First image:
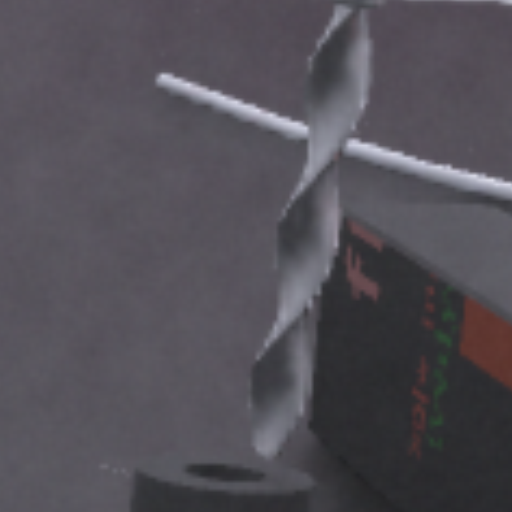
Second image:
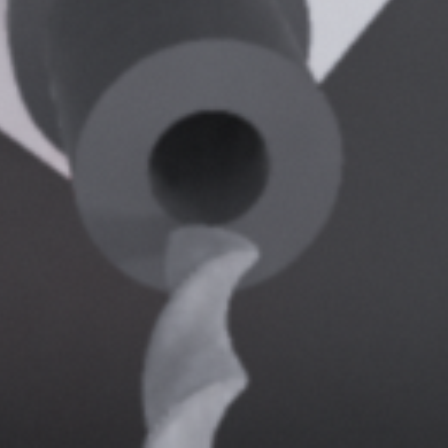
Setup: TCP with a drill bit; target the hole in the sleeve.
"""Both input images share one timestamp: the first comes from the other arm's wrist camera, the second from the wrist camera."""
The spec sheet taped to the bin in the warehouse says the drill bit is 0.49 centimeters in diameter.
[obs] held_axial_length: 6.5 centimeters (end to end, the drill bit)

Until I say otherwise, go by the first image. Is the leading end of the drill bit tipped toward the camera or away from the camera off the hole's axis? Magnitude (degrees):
away, 12°
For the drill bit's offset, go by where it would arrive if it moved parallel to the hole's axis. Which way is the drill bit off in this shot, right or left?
It's off to the right.
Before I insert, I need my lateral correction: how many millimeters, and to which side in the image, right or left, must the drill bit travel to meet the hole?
3.1 mm, left
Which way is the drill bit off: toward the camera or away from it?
Away from the camera, 1.1 mm.
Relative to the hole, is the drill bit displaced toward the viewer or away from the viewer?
Away from the viewer
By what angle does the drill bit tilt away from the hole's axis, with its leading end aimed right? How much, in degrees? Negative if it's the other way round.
-5
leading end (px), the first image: [266, 445]
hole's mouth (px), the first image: [224, 472]
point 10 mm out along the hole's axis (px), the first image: [237, 347]
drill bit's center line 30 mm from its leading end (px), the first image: [337, 78]
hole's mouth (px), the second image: [209, 168]
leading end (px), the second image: [212, 246]
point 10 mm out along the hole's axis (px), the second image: [242, 259]
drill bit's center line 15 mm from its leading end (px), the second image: [191, 402]
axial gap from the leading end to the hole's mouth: 2.3 mm
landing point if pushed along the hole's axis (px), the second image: [205, 226]
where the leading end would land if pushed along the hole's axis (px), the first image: [263, 474]
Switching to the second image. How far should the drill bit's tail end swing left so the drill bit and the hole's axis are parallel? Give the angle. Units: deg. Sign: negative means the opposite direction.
-12
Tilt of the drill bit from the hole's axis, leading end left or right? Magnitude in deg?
right, 12°
